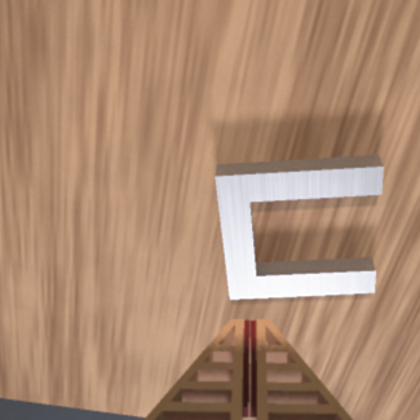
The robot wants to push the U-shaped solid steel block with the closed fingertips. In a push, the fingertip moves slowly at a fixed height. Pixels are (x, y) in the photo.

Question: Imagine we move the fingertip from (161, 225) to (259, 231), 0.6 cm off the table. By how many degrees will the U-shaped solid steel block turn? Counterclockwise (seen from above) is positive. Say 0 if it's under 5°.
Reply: 0
